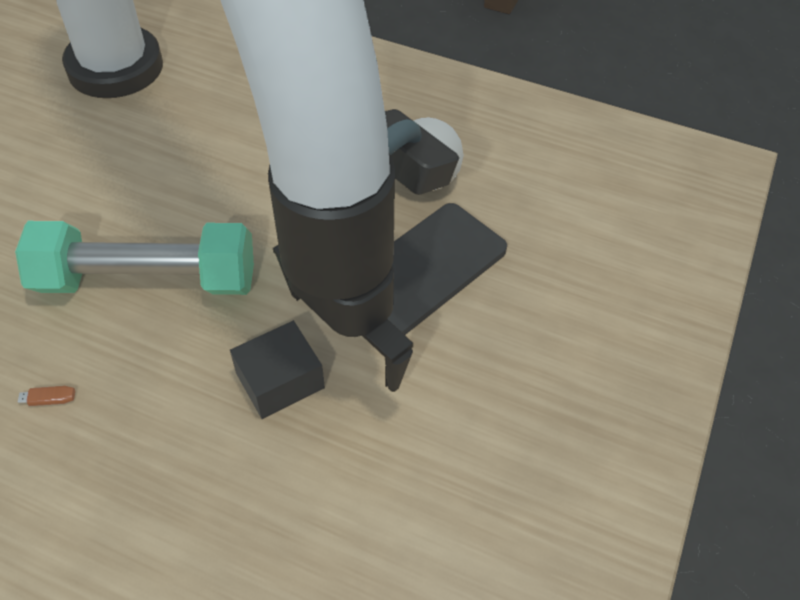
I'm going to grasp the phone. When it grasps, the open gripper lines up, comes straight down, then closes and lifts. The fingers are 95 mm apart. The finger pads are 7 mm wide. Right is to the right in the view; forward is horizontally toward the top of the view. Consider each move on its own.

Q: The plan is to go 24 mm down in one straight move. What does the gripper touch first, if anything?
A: Nothing

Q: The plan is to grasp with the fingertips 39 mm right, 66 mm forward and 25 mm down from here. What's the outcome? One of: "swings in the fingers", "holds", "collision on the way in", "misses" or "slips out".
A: holds

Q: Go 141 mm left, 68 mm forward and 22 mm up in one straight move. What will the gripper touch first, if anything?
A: The dumbbell
